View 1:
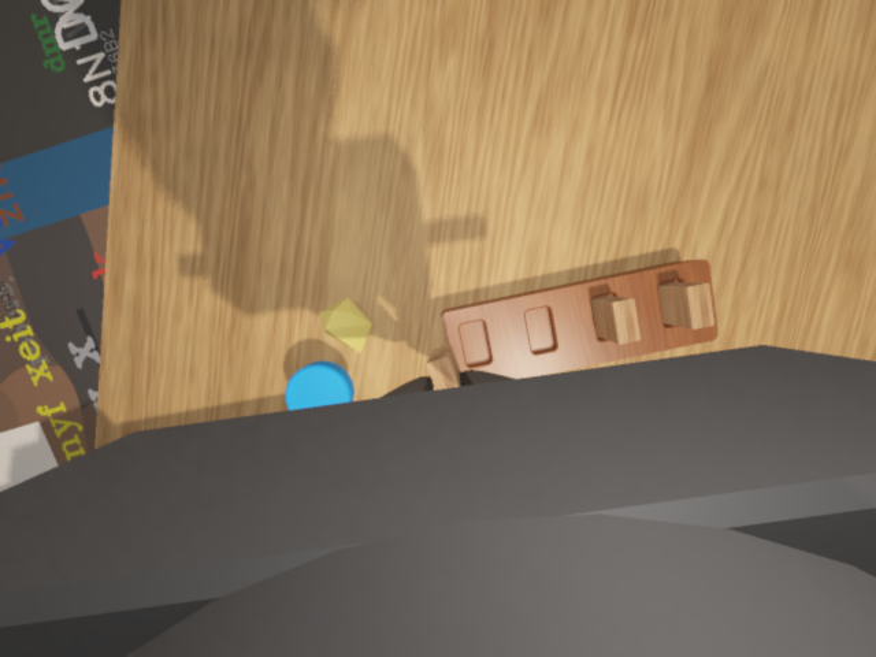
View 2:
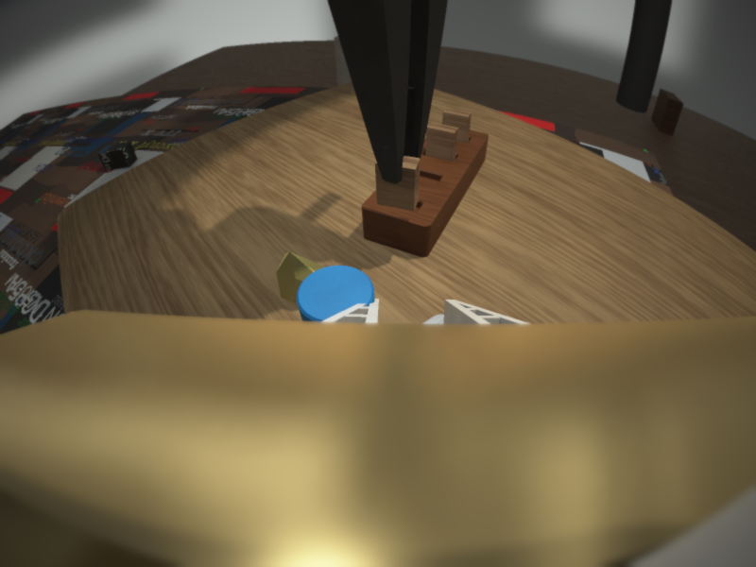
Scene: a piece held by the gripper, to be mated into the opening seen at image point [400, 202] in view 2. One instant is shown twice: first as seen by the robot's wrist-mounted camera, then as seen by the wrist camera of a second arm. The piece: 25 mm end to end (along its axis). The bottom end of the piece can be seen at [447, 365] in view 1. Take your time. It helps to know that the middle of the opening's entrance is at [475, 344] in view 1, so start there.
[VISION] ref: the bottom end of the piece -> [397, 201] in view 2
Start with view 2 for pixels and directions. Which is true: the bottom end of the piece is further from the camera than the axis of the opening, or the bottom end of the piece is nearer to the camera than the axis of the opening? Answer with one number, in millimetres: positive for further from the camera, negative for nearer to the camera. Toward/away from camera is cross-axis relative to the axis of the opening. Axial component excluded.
-16.6

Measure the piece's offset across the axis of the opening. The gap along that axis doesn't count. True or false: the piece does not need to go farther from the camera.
False

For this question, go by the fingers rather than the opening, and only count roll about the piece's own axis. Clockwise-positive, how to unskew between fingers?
+12°

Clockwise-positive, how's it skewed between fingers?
-12°

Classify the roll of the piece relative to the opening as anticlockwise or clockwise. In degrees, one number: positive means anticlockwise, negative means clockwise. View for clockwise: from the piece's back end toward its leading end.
8

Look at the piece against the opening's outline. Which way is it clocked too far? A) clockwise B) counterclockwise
B

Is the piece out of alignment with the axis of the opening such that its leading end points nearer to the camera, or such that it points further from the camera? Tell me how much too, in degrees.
5° further

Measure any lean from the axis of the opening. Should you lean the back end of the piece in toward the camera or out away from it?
away

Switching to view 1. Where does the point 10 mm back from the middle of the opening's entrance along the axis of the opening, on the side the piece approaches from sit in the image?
[477, 347]

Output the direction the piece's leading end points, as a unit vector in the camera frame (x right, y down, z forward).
[0.07, -0.17, 0.98]

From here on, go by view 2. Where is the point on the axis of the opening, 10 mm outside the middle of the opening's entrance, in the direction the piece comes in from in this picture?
[401, 187]

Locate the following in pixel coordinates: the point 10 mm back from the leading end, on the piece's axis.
[397, 186]

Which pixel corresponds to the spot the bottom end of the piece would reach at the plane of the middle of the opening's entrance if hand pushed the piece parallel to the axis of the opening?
[397, 220]

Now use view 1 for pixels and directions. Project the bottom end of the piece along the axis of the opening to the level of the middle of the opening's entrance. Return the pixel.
[447, 360]
